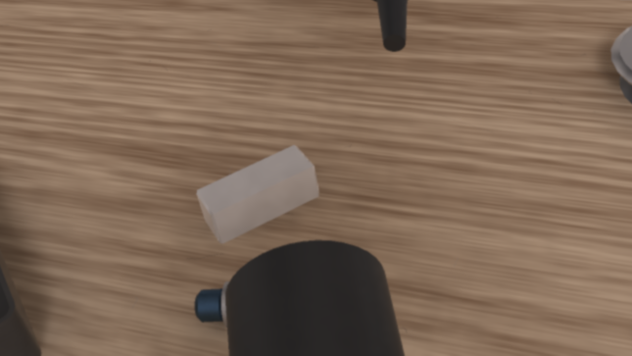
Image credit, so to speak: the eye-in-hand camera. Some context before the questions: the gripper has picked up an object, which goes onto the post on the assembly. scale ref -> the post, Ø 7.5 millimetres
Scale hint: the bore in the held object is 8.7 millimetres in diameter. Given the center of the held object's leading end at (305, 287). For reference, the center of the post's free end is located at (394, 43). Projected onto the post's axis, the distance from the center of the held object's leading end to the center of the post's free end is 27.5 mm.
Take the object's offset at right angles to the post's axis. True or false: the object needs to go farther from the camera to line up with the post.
False
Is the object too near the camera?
No
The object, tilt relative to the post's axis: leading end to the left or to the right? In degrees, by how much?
10° left
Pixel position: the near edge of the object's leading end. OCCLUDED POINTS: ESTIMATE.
(301, 238)
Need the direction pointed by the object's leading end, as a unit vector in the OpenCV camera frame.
[-0.15, -0.68, 0.72]
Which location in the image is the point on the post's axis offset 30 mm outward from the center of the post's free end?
(409, 311)
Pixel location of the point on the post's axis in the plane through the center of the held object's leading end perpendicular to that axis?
(407, 282)
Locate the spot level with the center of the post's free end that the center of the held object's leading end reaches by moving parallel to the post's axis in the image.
(317, 49)
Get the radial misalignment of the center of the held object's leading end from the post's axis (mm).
7.8
